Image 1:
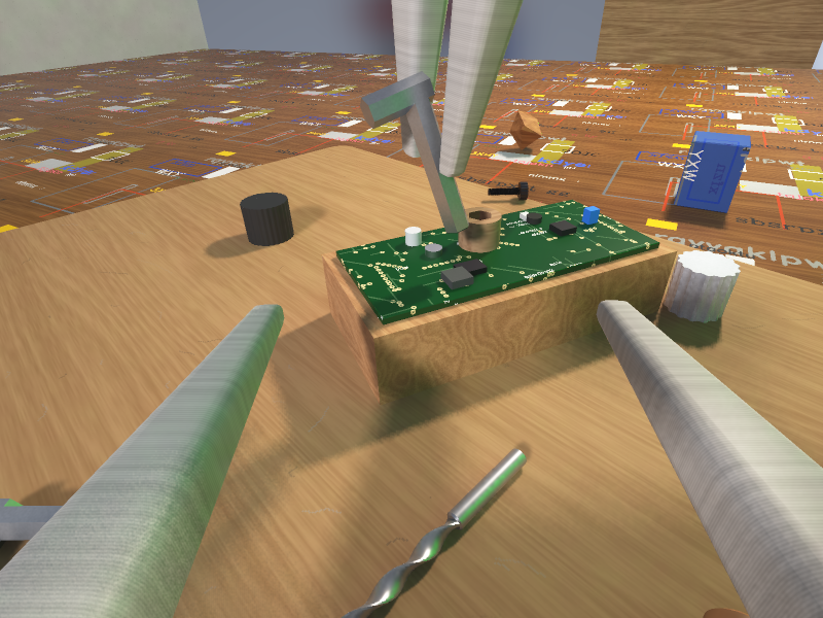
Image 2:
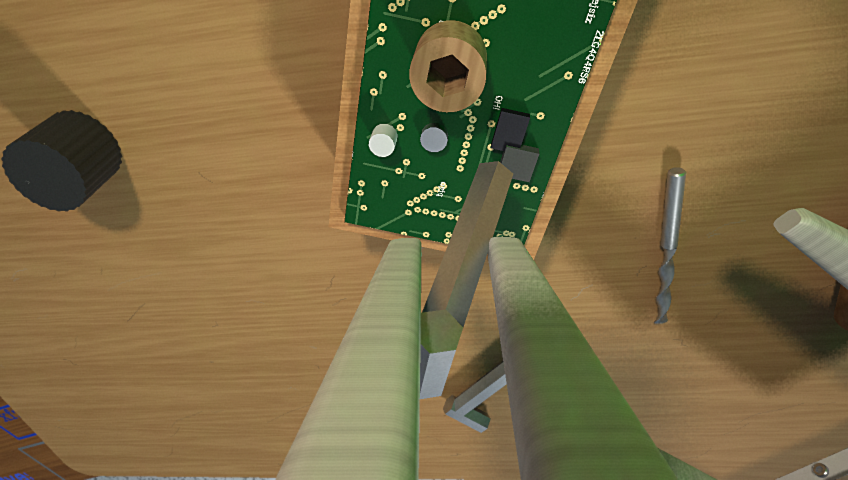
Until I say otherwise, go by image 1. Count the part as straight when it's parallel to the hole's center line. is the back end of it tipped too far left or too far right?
left

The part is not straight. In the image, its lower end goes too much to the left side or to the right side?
right

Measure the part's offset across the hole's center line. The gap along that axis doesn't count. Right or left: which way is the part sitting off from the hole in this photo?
left

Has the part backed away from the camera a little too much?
No
